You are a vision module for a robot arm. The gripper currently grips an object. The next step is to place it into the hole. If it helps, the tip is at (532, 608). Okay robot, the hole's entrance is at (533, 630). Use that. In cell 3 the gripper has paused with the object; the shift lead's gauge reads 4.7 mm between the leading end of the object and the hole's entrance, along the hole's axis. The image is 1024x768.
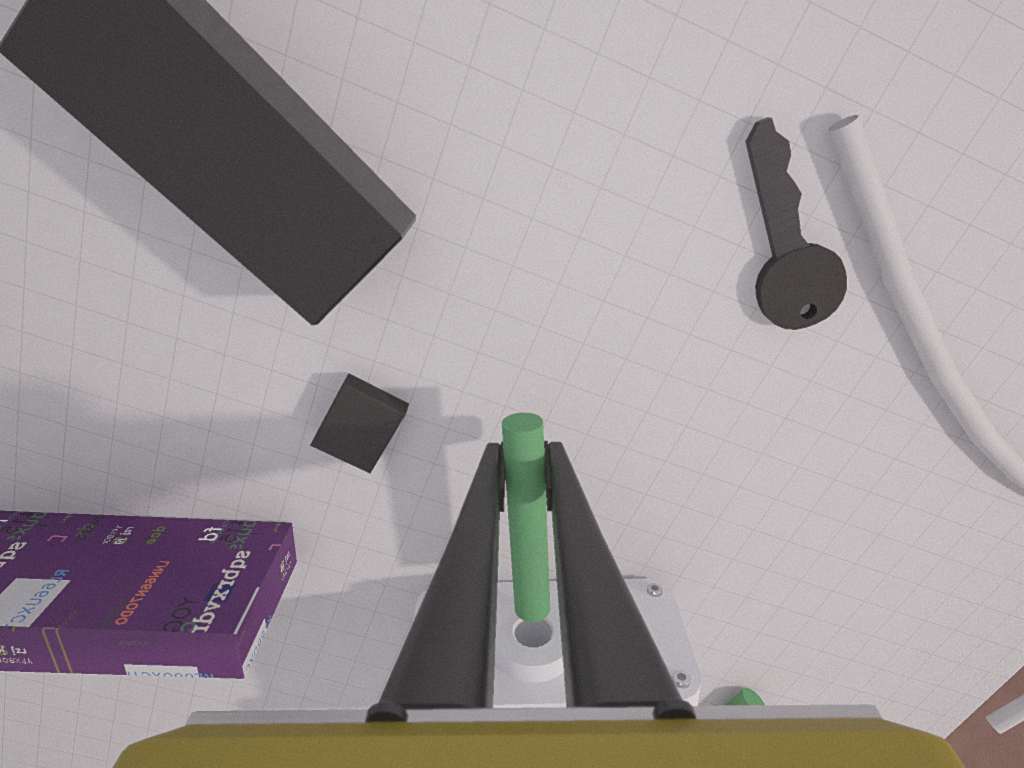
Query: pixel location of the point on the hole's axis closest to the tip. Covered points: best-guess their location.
(532, 617)
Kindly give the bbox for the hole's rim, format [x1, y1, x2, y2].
[514, 615, 551, 645]
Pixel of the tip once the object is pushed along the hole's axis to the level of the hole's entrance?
(532, 620)
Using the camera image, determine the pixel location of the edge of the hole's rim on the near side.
(533, 646)
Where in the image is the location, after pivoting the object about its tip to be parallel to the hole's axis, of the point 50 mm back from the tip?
(529, 450)
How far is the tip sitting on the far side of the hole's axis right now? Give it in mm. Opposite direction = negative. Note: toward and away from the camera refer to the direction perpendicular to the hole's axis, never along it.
3
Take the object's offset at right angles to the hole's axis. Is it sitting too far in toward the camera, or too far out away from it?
Too far out away from it
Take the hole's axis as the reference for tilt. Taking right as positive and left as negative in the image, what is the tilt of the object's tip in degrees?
2°
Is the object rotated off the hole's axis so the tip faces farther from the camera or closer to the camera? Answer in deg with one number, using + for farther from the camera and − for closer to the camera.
-1
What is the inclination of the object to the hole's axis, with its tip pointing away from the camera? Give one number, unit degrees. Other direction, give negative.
-1
